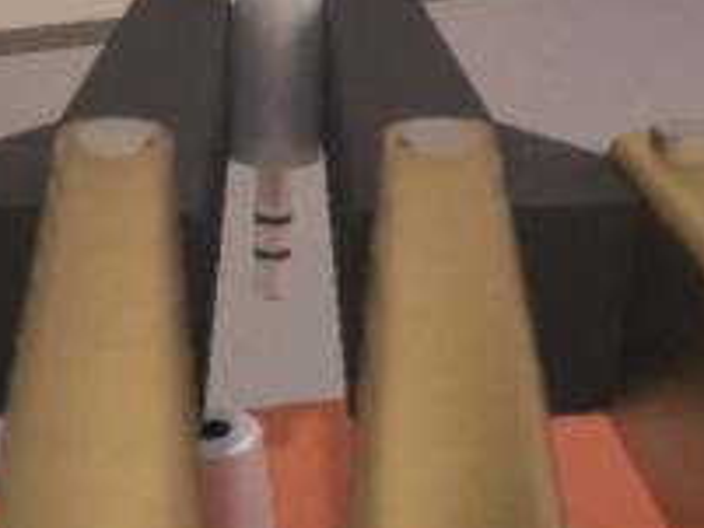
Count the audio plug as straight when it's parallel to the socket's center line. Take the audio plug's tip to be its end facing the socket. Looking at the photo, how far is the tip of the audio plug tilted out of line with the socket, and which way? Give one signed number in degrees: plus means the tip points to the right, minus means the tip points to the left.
-8°

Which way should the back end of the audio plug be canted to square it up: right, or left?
It should be canted left.

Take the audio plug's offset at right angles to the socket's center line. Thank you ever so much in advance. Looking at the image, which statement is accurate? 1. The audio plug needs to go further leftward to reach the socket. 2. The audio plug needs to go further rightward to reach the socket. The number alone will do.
1

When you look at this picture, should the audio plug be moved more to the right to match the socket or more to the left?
left

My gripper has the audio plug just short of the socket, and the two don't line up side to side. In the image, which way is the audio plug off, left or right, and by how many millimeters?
Right, 7.3 mm

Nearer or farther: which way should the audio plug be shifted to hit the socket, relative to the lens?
Nearer

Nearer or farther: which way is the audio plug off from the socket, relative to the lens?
Farther

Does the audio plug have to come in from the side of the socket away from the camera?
Yes
